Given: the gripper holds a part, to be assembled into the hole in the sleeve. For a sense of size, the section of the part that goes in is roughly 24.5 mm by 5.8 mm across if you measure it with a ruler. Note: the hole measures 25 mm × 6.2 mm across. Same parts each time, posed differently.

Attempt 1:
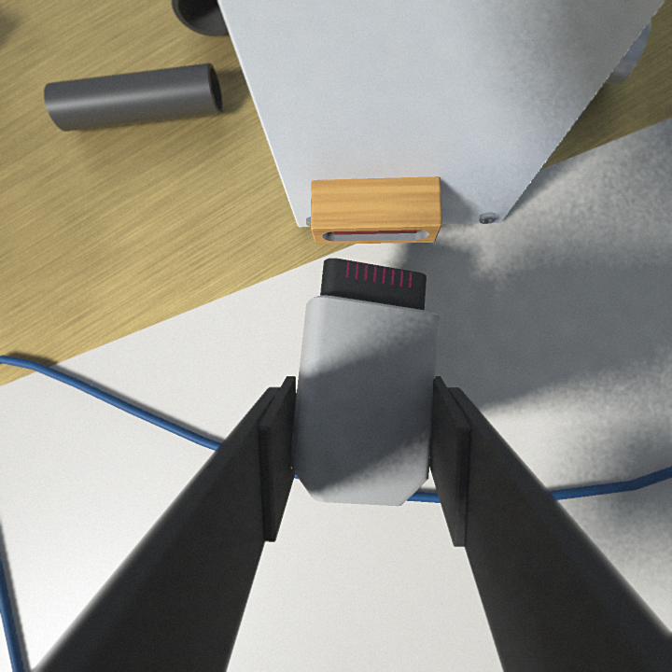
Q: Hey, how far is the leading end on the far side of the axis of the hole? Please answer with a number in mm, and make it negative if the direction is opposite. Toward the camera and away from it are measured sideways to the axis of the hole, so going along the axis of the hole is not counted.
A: -2.2
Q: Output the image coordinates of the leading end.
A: (376, 268)
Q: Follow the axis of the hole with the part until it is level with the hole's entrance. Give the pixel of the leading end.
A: (375, 232)
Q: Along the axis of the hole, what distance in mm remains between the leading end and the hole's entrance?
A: 8.7 mm

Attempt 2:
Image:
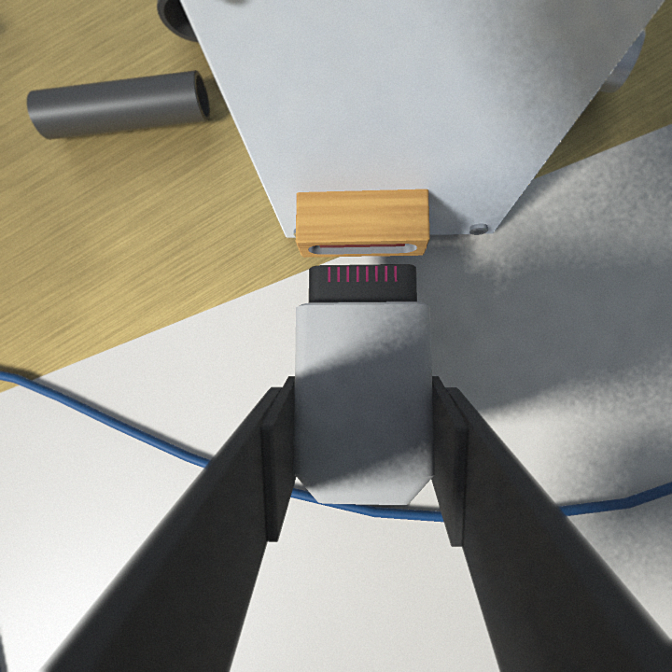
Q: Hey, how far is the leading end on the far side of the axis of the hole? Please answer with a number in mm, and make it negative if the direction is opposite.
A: 0.0
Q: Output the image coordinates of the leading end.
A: (362, 268)
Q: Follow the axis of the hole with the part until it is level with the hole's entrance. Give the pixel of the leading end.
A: (362, 249)
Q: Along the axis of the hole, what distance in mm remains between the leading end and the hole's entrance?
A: 4.5 mm

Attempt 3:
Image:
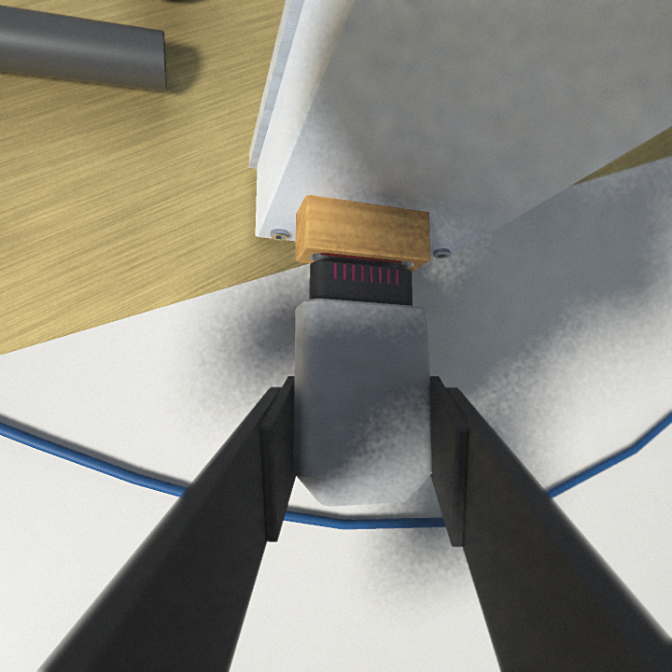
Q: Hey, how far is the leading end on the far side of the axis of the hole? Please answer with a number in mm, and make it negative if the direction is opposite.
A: -0.1
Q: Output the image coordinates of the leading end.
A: (362, 268)
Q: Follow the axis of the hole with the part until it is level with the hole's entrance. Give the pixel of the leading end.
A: (362, 261)
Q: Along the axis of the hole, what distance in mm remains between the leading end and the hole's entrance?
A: 1.6 mm

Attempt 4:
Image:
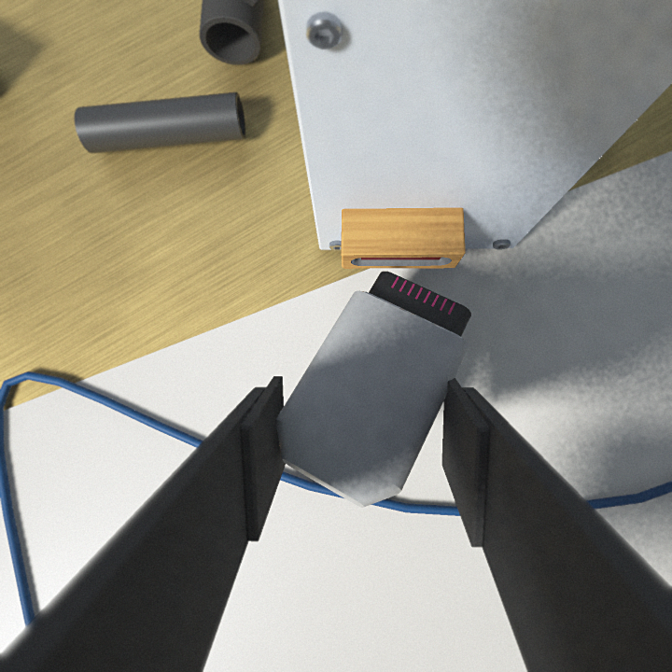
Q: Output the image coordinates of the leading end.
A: (424, 294)
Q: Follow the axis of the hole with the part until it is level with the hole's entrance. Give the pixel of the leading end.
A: (423, 261)
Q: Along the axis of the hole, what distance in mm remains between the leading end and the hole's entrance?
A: 8.4 mm

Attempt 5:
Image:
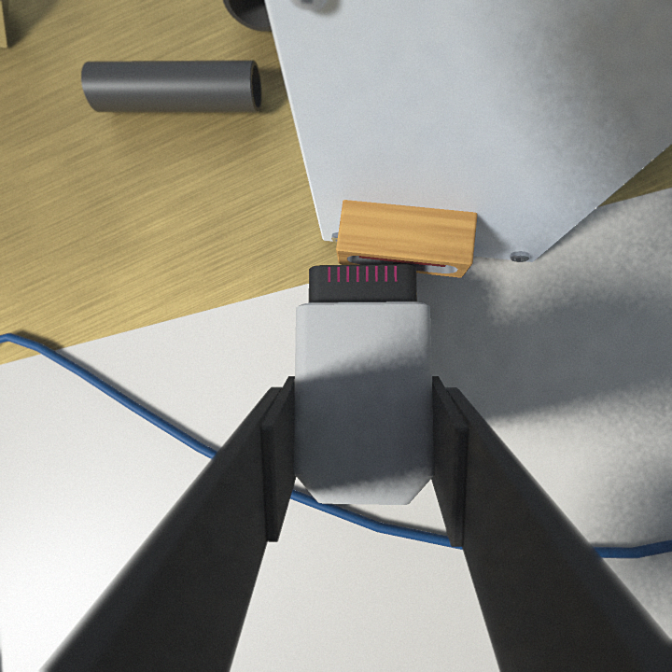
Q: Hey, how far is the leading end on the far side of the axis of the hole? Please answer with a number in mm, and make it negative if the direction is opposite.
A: 0.4
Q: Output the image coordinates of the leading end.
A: (362, 268)
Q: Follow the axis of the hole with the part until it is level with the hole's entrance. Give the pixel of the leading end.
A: (363, 261)
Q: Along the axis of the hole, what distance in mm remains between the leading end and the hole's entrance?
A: 1.7 mm

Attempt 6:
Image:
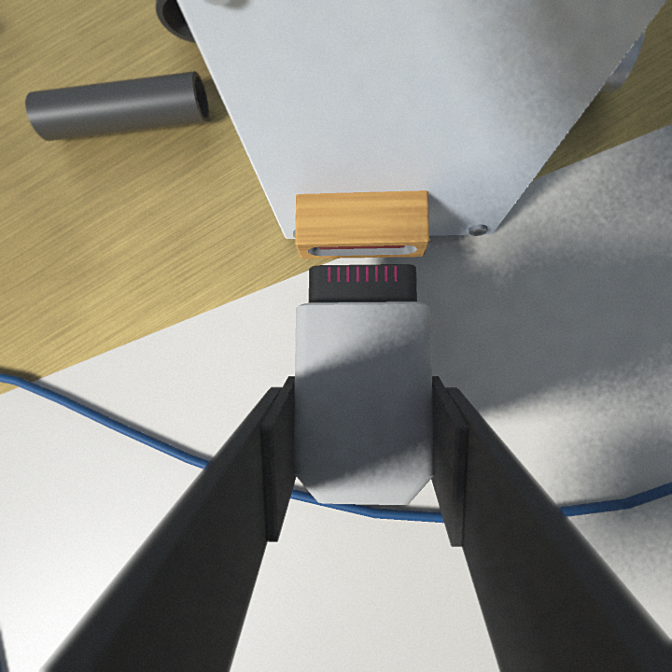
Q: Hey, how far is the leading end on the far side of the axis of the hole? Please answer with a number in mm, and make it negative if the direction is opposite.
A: 0.0
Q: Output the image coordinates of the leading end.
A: (362, 268)
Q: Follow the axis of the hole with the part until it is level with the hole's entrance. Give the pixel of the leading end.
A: (362, 250)
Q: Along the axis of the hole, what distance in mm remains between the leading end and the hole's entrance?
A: 4.1 mm

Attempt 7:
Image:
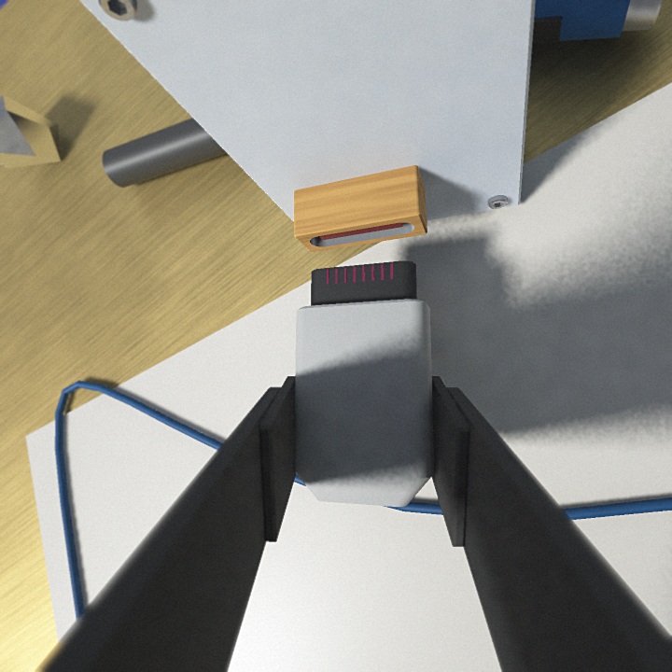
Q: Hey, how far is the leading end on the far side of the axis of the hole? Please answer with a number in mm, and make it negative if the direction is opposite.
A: 0.0
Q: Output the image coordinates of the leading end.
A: (362, 268)
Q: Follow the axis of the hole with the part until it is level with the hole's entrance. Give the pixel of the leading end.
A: (361, 235)
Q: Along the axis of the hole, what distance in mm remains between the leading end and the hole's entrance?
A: 8.1 mm

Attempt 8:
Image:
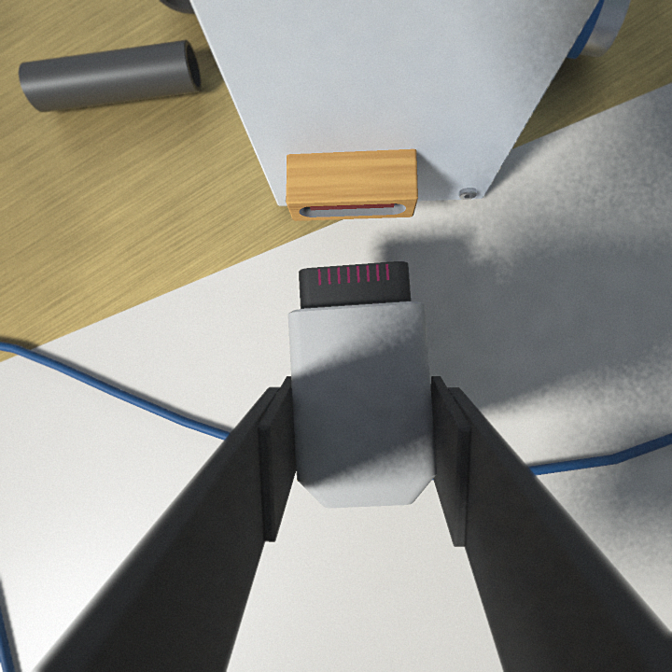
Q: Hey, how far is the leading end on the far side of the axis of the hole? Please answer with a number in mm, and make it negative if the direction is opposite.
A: -3.3
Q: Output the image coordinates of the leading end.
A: (352, 267)
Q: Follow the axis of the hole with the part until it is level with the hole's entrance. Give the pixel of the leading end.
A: (352, 204)
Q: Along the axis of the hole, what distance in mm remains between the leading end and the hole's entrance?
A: 14.6 mm
